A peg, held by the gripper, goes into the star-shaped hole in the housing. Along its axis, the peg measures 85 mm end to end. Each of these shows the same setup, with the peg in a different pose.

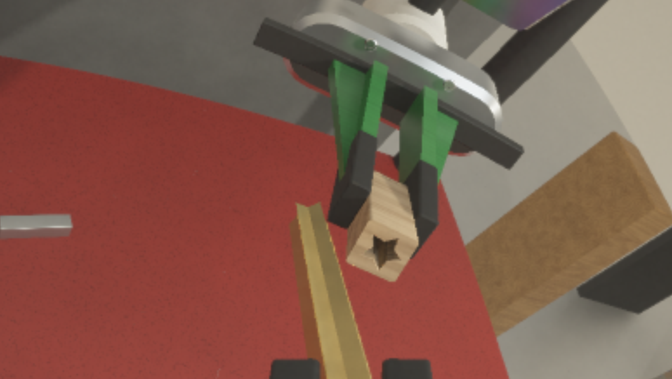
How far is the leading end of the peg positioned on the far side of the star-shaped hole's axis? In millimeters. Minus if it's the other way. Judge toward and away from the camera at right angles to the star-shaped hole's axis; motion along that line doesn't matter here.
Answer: -9.9

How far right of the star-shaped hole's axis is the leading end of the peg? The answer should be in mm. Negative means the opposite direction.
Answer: -18.6

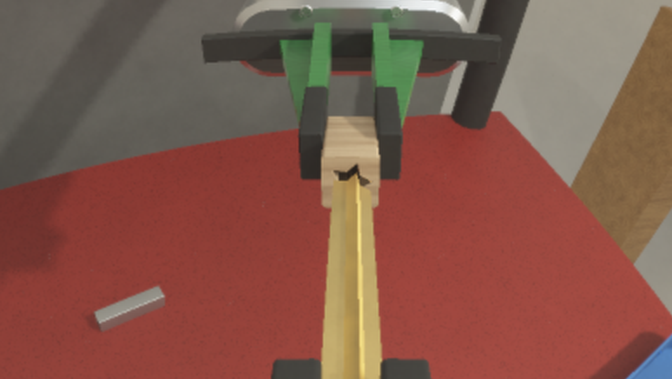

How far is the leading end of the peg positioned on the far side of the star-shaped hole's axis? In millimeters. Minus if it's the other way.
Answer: 0.0

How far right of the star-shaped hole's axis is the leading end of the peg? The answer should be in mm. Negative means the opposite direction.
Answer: 0.0

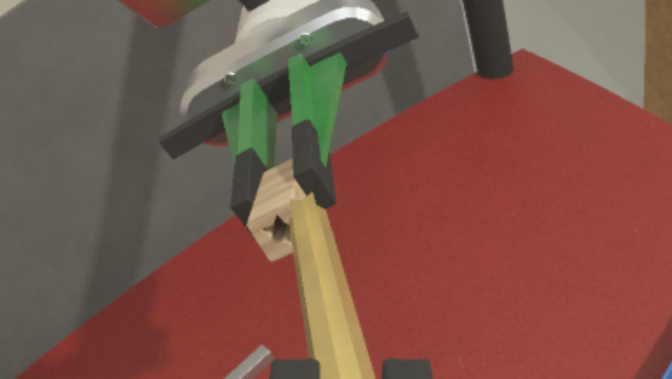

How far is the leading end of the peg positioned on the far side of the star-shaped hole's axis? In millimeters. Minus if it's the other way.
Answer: -13.2

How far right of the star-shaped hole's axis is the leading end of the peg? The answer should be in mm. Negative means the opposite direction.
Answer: 5.2

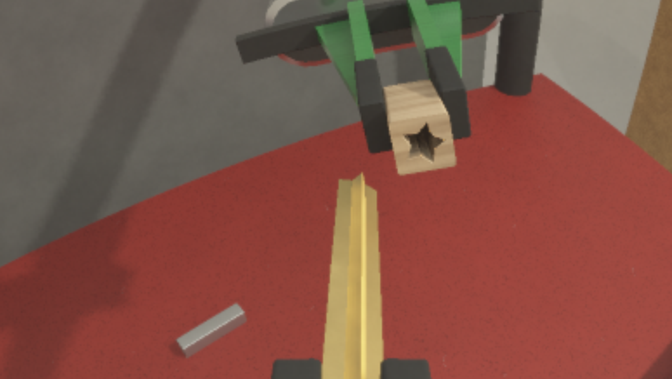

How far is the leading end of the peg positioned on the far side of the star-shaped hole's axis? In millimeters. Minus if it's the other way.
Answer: 8.9

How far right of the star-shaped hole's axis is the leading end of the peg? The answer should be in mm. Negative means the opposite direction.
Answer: -17.3
